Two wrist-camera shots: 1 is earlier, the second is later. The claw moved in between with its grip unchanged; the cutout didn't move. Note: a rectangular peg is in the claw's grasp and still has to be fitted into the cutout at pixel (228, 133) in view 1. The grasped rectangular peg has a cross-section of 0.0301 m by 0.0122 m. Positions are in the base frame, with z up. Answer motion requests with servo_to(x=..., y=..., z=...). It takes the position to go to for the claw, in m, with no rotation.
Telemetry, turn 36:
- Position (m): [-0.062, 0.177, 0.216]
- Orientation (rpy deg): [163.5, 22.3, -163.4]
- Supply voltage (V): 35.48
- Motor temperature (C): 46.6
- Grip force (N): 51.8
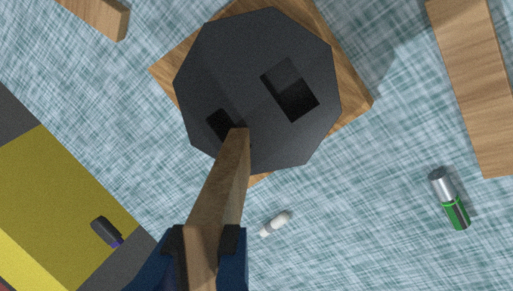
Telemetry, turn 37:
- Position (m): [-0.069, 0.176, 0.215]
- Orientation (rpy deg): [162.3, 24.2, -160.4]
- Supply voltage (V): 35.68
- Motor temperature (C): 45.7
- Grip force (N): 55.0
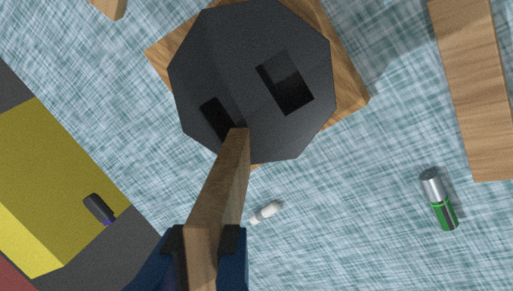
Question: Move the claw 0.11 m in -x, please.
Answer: servo_to(x=-0.179, y=0.176, z=0.215)
